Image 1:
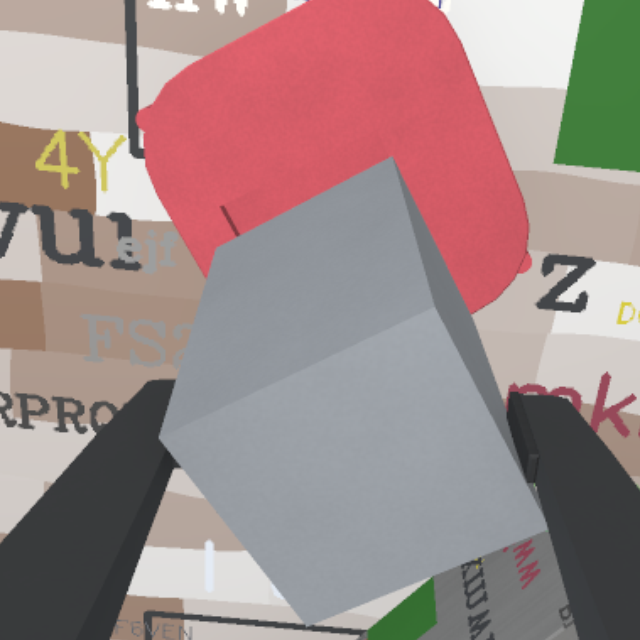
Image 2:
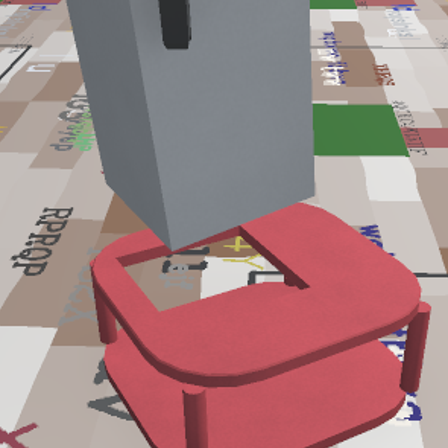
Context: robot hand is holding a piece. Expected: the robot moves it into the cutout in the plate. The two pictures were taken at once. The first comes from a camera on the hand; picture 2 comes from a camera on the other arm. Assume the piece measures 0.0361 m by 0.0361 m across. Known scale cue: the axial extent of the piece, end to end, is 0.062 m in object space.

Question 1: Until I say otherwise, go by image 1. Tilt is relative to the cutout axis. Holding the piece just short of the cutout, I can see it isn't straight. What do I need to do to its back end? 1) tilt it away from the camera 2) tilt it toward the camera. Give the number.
2
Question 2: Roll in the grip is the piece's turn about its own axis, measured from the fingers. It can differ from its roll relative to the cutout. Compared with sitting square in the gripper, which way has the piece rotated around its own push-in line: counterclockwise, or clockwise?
It has rotated counterclockwise, by 29 degrees.
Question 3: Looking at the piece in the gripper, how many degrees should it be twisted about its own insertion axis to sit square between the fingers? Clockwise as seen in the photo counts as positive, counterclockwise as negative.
29°
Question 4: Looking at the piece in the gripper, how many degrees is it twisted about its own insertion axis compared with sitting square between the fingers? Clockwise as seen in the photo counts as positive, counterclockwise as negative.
-29°
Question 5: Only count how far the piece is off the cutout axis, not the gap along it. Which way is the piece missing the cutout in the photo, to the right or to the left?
It's missing it to the right.
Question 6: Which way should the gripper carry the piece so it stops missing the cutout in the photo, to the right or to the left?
It should carry it to the left.
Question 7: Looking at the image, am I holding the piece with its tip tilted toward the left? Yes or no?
Yes
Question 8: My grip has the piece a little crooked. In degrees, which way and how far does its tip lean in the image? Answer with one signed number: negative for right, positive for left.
5°
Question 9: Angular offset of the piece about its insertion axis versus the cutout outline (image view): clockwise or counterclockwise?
counterclockwise
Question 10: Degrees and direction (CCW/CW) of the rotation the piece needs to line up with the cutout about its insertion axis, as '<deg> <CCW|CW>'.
2 CW
